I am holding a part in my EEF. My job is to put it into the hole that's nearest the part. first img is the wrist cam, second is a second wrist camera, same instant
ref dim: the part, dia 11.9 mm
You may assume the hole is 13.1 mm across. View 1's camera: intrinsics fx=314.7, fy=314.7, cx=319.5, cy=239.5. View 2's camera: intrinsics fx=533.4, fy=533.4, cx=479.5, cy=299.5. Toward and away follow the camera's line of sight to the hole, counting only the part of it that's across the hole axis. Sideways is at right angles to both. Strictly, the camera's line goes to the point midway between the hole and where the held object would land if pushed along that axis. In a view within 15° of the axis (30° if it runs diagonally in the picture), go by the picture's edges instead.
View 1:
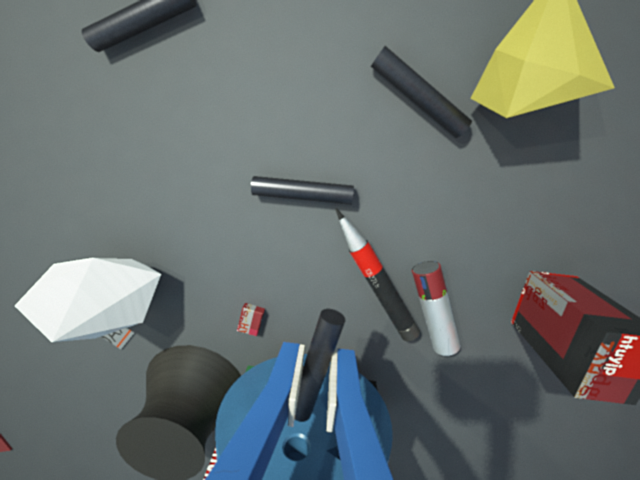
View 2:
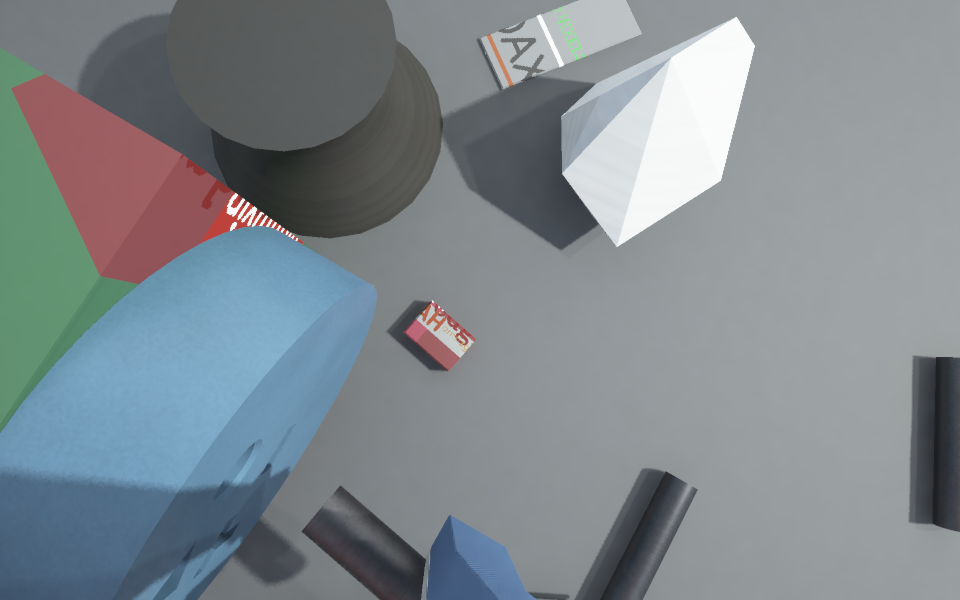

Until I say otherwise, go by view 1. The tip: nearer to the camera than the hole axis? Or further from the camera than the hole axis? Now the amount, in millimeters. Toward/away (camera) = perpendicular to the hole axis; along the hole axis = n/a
further, 6.1 mm
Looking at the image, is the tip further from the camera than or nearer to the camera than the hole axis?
further
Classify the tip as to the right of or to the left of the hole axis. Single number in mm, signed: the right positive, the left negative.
0.3
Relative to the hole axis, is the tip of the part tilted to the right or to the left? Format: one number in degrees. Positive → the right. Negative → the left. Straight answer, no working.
-10
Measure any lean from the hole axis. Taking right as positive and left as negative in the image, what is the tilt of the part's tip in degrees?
-10°
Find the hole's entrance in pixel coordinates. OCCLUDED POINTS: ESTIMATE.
x=296, y=446
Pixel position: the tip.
x=300, y=411
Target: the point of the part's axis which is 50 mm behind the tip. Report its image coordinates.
x=326, y=336
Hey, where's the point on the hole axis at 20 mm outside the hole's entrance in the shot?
x=299, y=419
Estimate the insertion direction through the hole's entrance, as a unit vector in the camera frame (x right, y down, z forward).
[-0.09, 0.93, 0.35]
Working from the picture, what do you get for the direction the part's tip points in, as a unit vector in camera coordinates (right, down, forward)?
[-0.26, 0.89, 0.36]
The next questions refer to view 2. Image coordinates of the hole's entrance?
x=238, y=472
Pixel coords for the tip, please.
x=321, y=507
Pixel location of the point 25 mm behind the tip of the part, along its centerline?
x=408, y=583
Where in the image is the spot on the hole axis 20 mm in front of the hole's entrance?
x=321, y=521
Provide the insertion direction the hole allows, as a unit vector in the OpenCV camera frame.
[-0.86, -0.50, 0.00]
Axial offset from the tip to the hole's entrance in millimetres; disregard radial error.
18.2 mm
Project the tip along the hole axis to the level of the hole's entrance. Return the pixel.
x=249, y=465
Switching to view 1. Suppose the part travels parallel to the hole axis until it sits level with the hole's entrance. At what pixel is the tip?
x=298, y=436
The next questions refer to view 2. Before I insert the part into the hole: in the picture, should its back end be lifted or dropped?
Lifted
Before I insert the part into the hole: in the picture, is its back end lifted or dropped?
Dropped
